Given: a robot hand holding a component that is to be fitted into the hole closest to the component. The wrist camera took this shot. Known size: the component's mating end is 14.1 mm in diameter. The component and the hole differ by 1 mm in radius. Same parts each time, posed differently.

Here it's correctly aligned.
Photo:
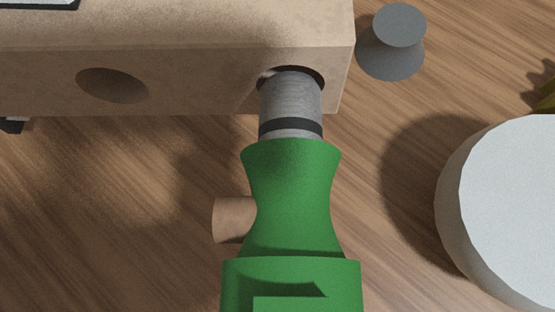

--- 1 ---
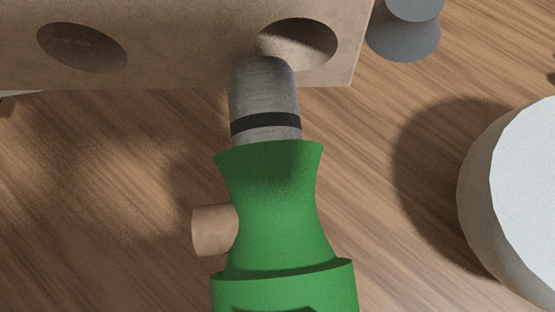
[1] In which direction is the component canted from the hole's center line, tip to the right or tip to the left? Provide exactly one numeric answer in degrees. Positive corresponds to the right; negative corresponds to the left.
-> -7
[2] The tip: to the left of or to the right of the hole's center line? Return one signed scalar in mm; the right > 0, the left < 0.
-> -7.2
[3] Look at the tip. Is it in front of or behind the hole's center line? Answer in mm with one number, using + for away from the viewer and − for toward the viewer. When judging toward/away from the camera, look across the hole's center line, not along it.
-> 5.5
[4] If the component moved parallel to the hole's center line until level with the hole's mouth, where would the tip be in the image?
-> x=259, y=63
